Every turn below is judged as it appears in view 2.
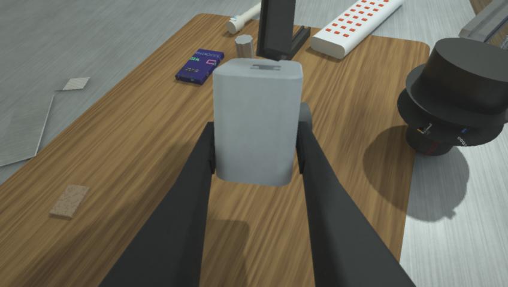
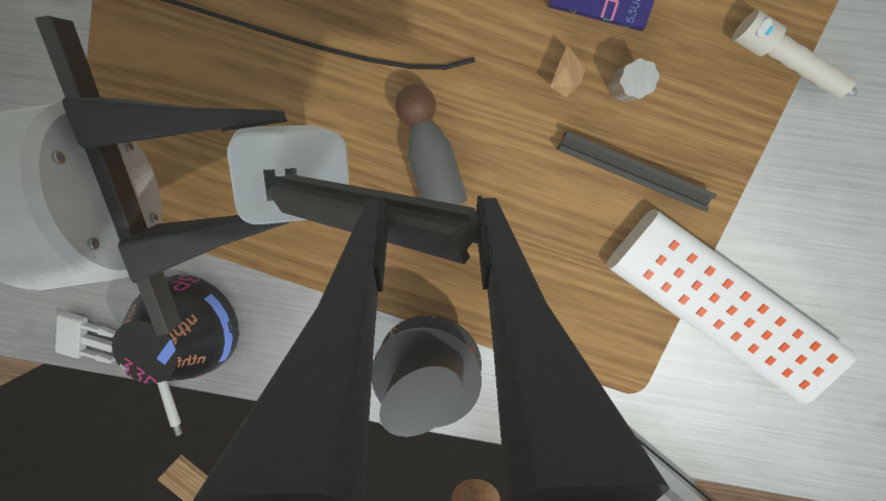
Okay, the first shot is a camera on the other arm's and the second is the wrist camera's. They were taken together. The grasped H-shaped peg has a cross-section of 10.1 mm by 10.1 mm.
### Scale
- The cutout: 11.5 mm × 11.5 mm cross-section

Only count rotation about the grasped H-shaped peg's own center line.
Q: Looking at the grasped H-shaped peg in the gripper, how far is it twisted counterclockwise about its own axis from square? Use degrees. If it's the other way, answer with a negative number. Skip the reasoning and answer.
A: 29
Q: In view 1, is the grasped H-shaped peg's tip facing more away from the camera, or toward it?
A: Toward
